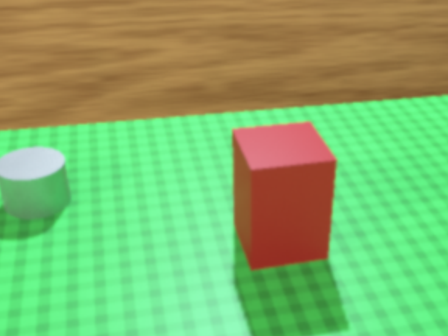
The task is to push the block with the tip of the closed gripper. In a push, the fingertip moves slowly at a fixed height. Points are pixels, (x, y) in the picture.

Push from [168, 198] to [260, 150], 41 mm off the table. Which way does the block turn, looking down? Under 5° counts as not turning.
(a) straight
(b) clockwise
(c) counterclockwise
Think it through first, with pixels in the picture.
In the picture, it goes mostly right.
The center of mass is at [281, 194]. Projected to the push's height, it's at [281, 176].
The push's line passes above the center of mass.
Pushing right, above the center of mass, turns it clockwise.
Answer: b
